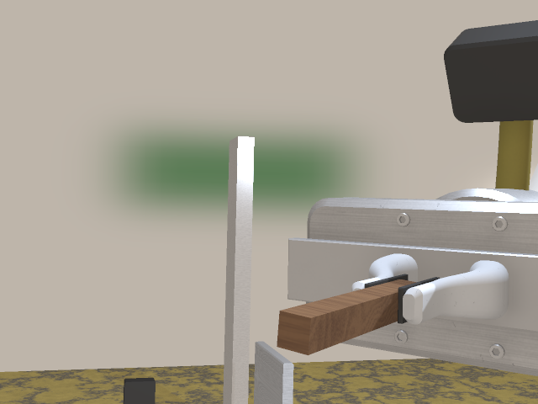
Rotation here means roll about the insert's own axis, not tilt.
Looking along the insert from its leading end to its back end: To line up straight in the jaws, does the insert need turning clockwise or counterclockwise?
Counterclockwise
